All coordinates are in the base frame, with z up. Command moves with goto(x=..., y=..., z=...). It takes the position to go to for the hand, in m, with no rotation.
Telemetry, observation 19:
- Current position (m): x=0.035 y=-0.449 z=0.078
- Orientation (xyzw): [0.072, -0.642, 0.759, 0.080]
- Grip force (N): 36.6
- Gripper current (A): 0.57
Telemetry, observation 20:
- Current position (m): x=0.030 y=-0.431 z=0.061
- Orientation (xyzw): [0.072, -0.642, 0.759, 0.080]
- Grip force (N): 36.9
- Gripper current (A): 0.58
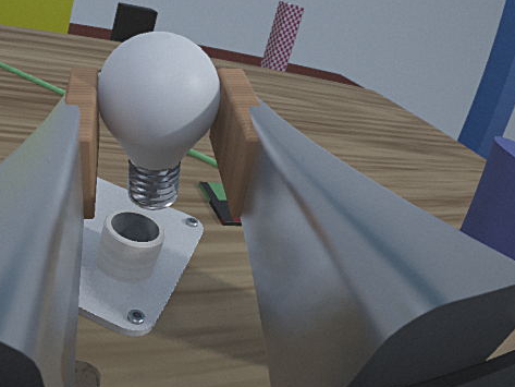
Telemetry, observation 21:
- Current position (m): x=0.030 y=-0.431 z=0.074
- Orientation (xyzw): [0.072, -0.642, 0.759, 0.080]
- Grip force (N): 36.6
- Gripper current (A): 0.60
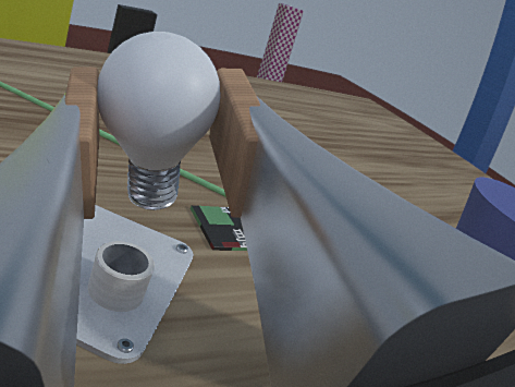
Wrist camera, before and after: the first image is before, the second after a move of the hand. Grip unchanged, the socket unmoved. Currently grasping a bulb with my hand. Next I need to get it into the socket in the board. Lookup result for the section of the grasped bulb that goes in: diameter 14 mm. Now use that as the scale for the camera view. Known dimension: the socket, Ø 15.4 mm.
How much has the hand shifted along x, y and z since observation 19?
x=-0.005 y=0.018 z=-0.004

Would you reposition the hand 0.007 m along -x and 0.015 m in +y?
goto(x=0.023, y=-0.416, z=0.074)
